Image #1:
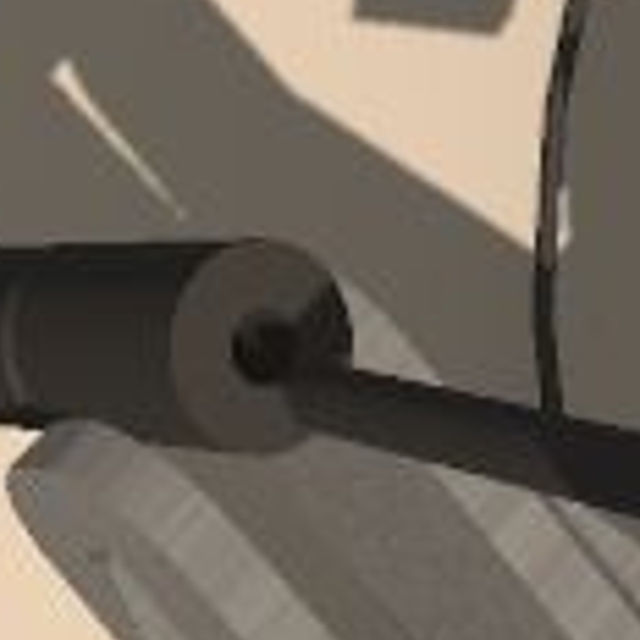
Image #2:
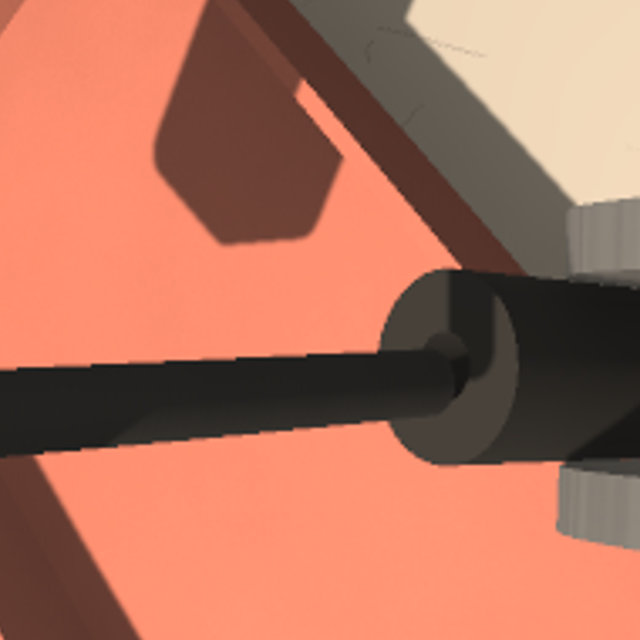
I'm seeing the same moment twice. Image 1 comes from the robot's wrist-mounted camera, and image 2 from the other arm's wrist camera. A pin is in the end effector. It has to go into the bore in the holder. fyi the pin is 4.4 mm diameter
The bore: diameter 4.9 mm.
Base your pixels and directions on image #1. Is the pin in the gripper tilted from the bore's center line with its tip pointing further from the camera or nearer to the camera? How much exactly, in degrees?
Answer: 0°
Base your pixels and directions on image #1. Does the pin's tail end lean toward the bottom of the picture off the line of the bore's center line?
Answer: yes
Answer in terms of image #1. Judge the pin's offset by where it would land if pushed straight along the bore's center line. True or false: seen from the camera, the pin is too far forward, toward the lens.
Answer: False
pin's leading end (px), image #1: [317, 396]
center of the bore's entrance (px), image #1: [264, 347]
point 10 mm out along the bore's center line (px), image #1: [358, 352]
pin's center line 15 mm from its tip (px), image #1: [470, 433]
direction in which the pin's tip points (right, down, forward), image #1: [-0.61, -0.19, 0.77]
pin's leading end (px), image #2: [429, 382]
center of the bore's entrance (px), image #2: [443, 367]
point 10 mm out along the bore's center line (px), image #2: [332, 363]
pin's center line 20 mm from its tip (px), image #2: [185, 400]
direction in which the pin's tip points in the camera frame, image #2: [0.69, -0.02, 0.72]
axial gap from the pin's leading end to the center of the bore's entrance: 4.2 mm
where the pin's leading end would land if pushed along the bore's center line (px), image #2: [473, 383]
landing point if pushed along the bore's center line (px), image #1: [279, 393]
